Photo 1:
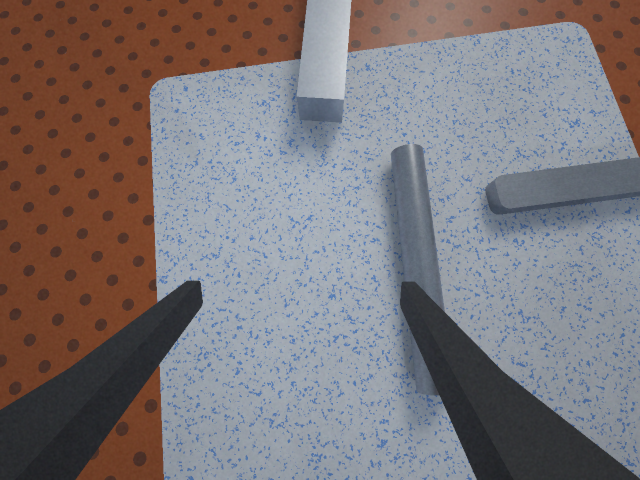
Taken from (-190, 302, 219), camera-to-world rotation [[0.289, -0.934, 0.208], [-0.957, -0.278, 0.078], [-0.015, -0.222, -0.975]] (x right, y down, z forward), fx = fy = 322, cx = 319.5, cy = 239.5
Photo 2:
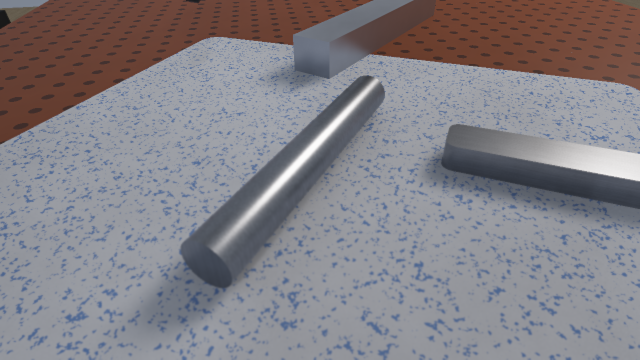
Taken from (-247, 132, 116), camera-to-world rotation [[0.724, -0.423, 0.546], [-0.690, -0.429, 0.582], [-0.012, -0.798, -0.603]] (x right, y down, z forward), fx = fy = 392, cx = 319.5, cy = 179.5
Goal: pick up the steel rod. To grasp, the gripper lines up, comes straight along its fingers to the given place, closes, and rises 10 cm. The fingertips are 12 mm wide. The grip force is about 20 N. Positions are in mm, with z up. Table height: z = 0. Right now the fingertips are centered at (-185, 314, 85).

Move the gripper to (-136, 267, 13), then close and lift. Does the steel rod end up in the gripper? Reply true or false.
true

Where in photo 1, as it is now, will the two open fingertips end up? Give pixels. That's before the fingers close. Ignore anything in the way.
(336, 248) and (462, 248)

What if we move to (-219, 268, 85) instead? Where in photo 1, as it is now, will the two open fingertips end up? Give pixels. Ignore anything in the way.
(279, 413) and (496, 415)

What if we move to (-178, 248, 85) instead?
(358, 323) and (564, 325)

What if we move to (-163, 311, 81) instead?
(228, 246) and (415, 247)
